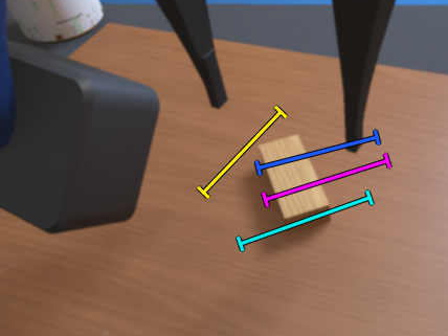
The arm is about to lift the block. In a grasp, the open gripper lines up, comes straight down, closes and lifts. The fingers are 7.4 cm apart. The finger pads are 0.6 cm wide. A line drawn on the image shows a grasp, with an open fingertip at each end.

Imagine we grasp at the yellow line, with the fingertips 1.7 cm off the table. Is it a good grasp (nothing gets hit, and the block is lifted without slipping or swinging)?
No.
